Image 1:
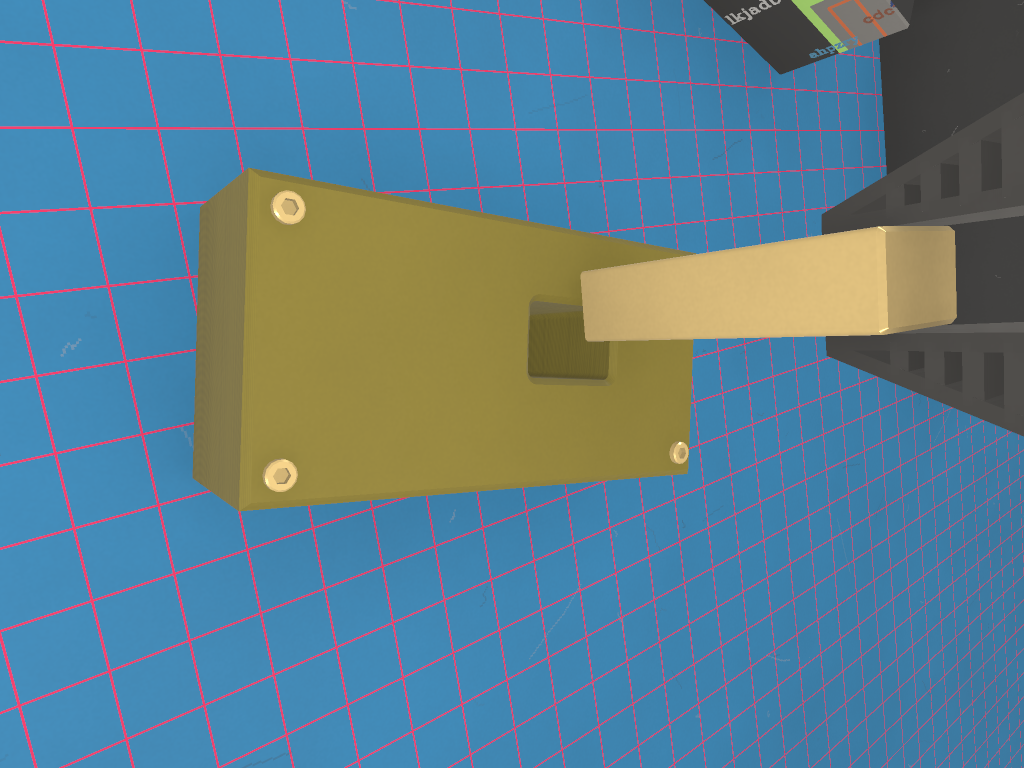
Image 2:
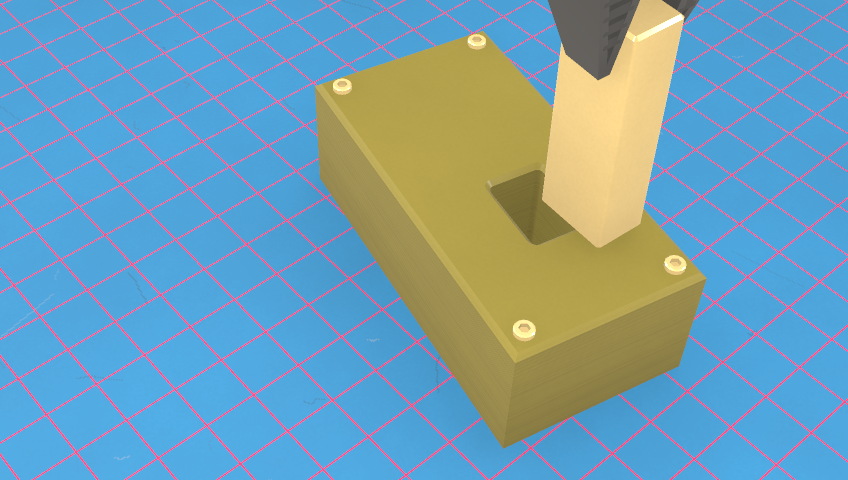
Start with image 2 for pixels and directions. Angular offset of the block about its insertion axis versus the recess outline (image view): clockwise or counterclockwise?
counterclockwise
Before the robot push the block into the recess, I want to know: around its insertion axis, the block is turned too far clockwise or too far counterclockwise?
Too far counterclockwise
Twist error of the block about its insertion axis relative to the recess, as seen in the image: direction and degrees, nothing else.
counterclockwise 8°
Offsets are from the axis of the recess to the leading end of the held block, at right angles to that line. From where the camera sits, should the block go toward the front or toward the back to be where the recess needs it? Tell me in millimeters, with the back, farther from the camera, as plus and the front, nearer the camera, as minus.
+2.2 mm
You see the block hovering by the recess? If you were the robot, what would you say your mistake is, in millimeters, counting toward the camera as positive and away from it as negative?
+2.2 mm
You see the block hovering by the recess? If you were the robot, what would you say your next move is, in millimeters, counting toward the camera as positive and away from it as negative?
-2.2 mm
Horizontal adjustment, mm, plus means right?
-12.9 mm
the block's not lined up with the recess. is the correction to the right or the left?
to the left
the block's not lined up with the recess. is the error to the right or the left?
to the right
